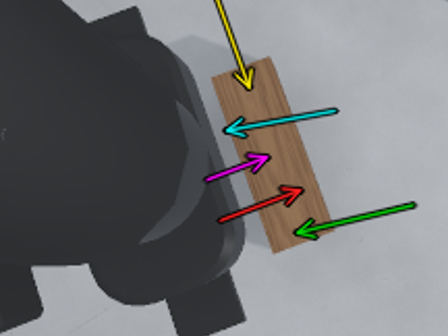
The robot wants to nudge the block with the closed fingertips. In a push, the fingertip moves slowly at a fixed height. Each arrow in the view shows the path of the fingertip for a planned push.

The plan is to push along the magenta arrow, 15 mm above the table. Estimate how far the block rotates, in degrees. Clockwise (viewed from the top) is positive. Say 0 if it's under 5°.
0
